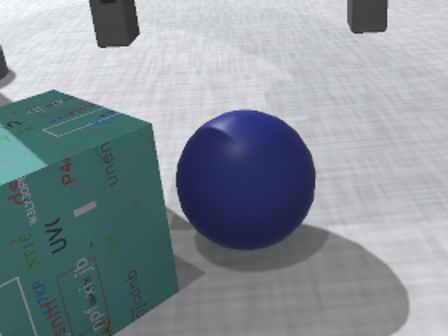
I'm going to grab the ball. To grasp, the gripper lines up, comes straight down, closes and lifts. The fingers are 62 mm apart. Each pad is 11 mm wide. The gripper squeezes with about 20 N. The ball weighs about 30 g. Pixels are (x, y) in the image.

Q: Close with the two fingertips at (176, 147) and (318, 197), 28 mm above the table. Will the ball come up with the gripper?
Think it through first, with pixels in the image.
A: Way in: clear.
The fingers overlap it by 18 mm from their tips.
Width at the pads: 43 mm
Once gripped, the pads press on it about 10° from head-on.
Weight: about 30 g
Center of mass: (246, 180), 3 mm horizontally from the middle of where it's gripped
The pads can hold that.
Answer: Yes
